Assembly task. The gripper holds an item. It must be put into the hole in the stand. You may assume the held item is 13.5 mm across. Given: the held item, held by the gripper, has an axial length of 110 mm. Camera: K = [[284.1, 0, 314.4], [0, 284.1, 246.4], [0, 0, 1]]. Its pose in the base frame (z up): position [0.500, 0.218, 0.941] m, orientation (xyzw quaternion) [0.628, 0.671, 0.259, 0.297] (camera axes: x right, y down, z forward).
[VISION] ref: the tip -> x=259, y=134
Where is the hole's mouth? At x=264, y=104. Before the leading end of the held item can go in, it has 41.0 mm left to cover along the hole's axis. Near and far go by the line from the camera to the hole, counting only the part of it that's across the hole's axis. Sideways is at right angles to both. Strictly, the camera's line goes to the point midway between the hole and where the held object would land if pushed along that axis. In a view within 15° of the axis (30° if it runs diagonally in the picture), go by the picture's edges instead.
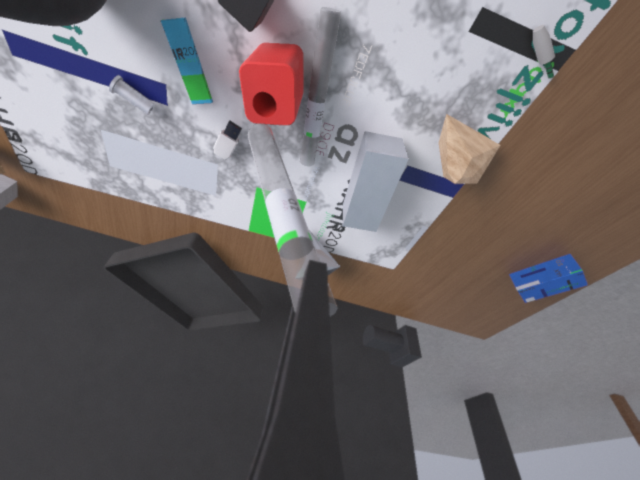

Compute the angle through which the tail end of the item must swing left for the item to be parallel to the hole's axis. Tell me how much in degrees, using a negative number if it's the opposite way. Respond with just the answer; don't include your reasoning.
20
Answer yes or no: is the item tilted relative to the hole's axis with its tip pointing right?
no
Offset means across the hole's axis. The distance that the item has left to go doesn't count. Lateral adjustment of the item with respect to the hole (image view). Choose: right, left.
Left
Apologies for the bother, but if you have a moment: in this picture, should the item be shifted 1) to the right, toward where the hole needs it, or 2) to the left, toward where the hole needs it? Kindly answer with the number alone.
2
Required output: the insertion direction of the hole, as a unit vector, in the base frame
[0.00, 0.00, -1.00]
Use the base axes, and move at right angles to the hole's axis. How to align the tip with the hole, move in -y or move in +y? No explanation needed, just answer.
-y
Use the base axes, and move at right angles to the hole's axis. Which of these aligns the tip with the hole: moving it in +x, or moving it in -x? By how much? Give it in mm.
0.2 mm -x
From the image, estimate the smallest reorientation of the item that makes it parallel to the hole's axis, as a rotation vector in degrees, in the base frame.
[21, -5, 0]
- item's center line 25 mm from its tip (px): x=268, y=160
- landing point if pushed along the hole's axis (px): x=273, y=105
